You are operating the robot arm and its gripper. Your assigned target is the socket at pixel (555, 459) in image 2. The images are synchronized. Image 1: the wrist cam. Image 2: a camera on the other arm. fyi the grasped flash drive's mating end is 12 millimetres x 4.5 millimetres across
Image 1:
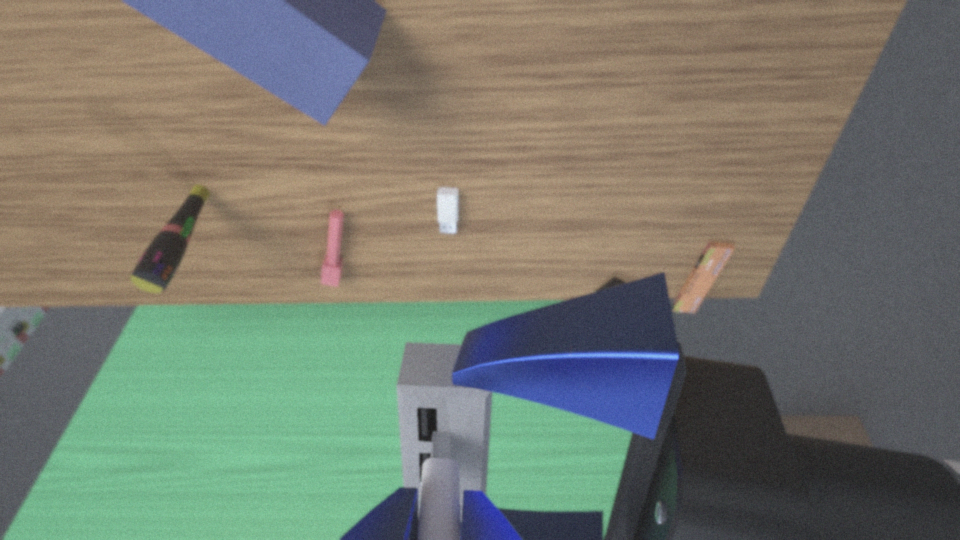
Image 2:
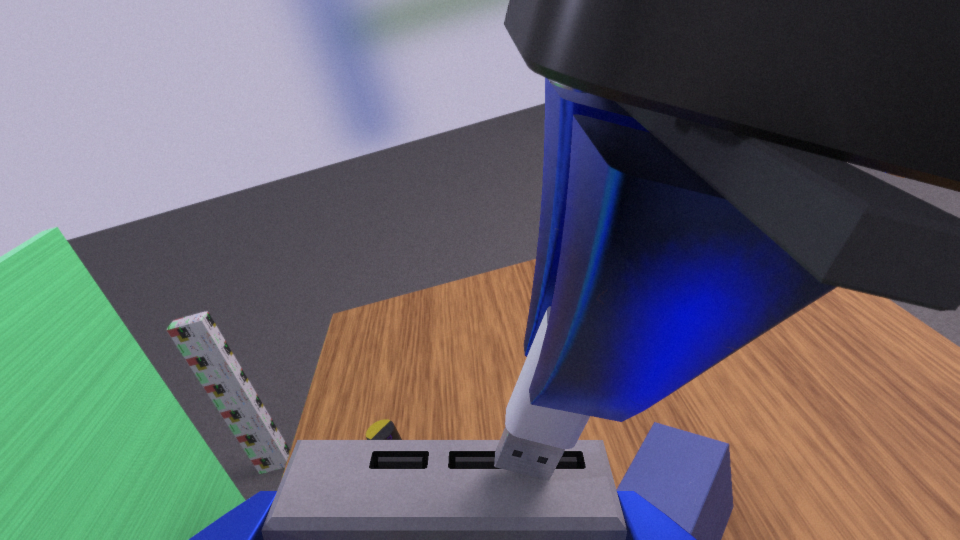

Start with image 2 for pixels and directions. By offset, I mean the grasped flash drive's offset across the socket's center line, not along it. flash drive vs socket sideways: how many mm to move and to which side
7.0 mm, right
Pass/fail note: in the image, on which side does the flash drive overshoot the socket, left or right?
Left
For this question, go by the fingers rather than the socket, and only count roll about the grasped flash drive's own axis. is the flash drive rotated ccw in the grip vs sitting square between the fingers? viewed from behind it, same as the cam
no
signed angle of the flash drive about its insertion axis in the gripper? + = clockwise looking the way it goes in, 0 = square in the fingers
+4°
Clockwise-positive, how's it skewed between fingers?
+4°
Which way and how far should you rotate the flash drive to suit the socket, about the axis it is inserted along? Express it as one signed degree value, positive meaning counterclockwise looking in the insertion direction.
+5°
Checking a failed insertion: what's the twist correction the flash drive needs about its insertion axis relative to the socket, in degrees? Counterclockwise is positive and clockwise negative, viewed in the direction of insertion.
5°
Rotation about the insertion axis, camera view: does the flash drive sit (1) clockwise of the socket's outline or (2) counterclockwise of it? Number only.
1
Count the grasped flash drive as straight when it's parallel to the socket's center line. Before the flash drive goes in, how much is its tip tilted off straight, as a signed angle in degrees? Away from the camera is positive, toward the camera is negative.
+2°
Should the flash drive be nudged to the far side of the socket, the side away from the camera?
Yes
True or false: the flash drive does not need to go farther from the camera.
False
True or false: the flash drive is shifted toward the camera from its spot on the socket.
True
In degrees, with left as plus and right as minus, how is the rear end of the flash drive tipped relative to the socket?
-15°
